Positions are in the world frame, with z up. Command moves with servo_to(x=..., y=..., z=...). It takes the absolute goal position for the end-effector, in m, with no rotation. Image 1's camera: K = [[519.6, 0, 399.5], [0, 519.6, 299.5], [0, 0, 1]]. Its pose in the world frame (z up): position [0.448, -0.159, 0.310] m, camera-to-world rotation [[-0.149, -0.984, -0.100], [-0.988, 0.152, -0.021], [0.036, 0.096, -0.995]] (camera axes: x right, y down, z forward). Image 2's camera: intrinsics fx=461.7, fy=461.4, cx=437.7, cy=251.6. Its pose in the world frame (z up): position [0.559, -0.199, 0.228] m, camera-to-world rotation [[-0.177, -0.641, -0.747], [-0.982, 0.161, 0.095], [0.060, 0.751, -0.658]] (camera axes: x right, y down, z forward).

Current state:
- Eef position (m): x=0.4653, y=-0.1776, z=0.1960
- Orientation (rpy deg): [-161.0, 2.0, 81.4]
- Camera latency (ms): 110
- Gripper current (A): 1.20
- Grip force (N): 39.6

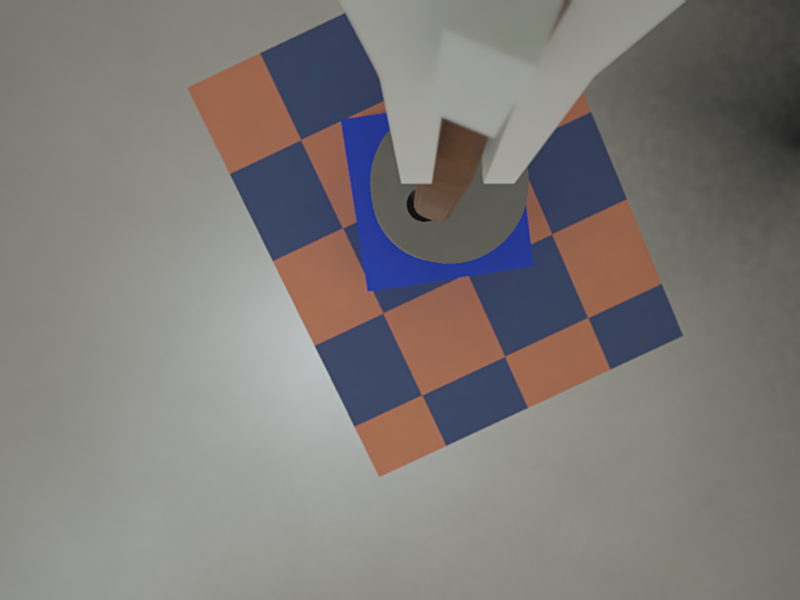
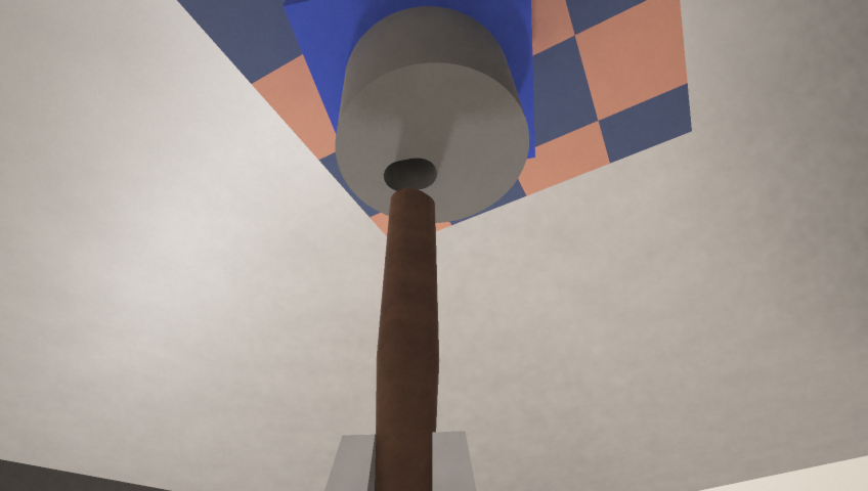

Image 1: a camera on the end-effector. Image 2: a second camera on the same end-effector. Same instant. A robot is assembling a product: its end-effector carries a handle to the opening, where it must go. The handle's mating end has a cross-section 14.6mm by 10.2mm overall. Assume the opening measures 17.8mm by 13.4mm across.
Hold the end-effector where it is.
servo_to(x=0.4653, y=-0.1776, z=0.1960)
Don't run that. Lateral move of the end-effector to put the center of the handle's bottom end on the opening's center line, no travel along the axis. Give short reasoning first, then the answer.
Now at x=0.4653, y=-0.1776, z=0.1960
Move by x=0.0022, y=0.0002, z=0.0000
x: 0.4653 + 0.0022 = 0.4675
y: -0.1776 + 0.0002 = -0.1774
z: 0.1960 + 0.0000 = 0.1960
Final answer: servo_to(x=0.4675, y=-0.1774, z=0.1960)
